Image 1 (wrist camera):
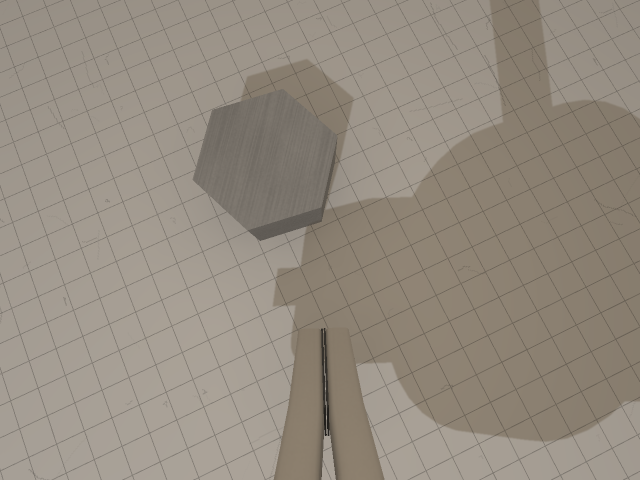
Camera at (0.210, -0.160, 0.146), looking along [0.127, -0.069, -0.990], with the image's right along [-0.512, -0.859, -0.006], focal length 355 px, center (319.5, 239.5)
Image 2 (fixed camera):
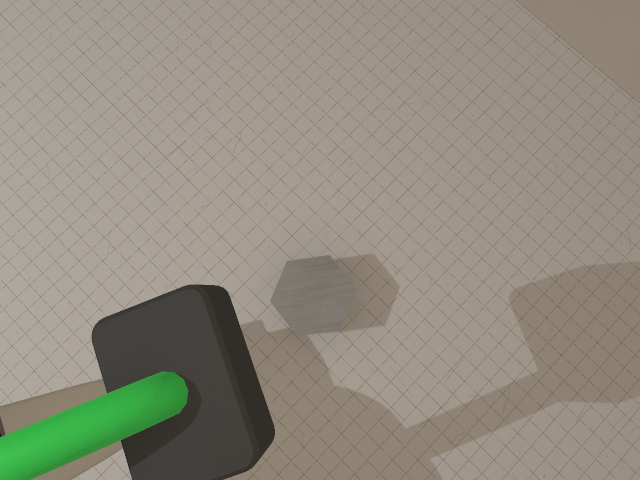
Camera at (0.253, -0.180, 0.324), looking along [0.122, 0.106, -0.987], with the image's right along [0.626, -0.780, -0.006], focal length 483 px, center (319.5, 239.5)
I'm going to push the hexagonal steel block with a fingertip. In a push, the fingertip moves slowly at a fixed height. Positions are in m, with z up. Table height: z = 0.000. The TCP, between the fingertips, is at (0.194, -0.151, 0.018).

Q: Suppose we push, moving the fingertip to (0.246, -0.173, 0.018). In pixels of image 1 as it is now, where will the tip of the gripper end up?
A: (303, 186)

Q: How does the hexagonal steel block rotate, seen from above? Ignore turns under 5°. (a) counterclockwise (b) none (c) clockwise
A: a
